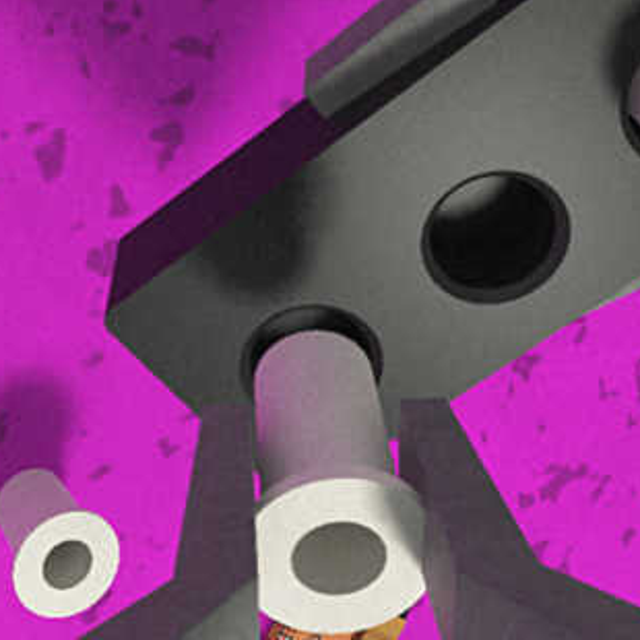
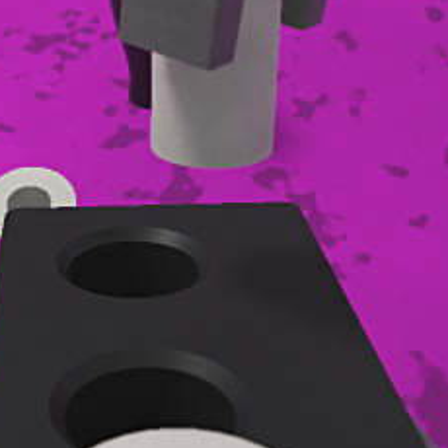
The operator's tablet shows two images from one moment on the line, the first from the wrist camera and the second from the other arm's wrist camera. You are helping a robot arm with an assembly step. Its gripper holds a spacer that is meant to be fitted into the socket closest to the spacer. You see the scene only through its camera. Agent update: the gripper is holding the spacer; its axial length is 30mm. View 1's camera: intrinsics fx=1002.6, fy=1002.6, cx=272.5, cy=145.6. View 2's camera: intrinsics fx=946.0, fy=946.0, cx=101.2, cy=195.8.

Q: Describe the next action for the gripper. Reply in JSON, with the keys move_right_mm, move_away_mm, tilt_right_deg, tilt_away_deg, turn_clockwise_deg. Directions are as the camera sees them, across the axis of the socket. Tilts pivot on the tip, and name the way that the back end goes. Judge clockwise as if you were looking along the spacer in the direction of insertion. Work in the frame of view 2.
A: {"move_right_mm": -10.2, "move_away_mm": 4.8, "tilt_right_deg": 0, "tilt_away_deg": 0, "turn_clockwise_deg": 0}
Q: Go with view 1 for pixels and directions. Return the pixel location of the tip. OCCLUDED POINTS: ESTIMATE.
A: (313, 381)
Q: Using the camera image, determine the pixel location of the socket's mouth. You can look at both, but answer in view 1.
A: (311, 366)
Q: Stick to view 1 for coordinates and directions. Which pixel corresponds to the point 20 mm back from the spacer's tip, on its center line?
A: (329, 489)
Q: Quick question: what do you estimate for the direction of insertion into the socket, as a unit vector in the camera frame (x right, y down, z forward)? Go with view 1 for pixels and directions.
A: [-0.05, -0.39, 0.92]
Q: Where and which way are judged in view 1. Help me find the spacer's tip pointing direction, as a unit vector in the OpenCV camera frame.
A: [-0.05, -0.39, 0.92]
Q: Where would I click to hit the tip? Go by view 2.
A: (211, 146)
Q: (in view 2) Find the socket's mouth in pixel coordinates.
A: (133, 259)
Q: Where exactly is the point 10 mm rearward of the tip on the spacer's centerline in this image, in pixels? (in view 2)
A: (214, 70)
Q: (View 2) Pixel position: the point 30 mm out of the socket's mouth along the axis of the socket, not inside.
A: (132, 50)
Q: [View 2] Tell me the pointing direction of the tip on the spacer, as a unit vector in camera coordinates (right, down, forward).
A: [0.01, 0.92, 0.39]
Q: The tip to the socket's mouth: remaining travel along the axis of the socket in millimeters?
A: 18.8 mm
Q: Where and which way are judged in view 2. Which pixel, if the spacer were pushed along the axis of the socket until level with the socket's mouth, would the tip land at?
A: (207, 277)
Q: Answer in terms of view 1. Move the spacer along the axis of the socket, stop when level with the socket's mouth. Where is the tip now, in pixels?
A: (302, 303)
